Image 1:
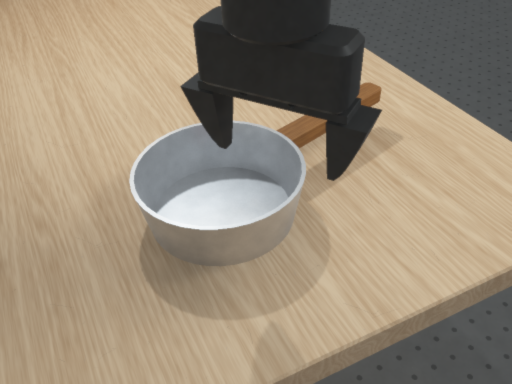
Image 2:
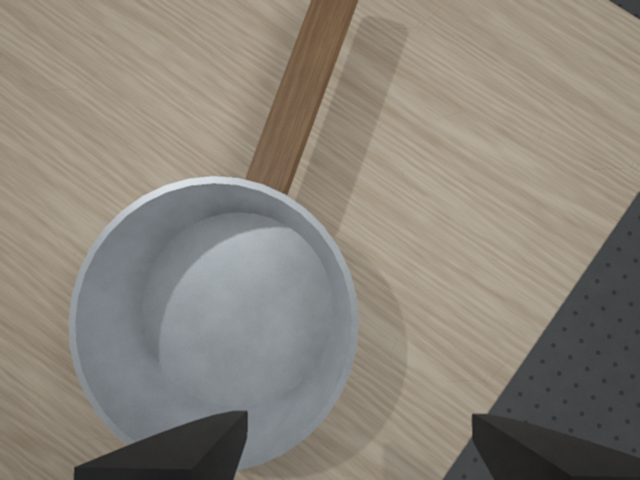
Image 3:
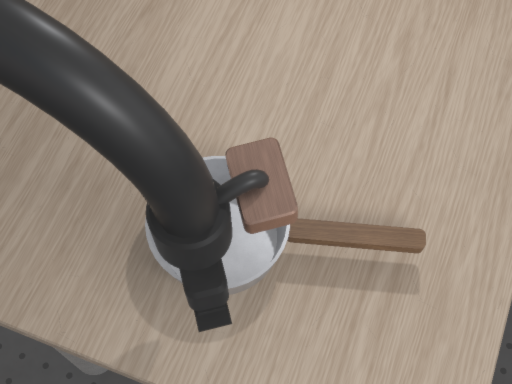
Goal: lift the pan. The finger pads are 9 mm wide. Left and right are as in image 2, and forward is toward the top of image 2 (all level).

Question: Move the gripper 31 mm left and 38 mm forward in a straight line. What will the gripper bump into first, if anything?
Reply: Nothing
